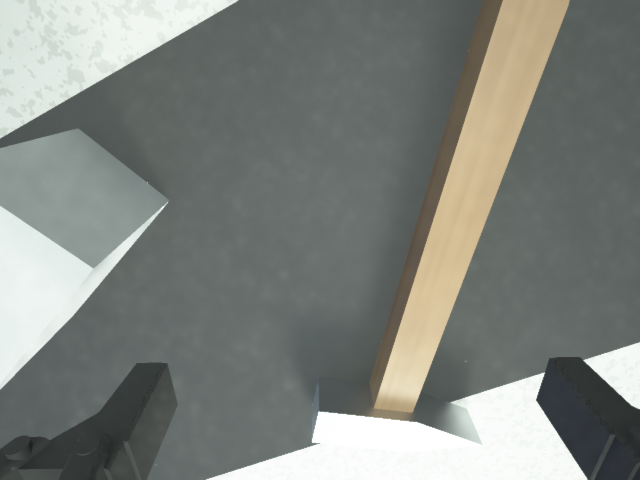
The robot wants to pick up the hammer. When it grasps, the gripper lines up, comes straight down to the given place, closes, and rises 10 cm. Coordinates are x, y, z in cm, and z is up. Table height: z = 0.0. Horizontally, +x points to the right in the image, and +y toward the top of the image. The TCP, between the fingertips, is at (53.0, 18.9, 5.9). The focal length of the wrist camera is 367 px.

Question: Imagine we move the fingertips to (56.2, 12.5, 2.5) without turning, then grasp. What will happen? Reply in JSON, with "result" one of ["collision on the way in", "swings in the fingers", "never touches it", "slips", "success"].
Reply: {"result": "never touches it"}
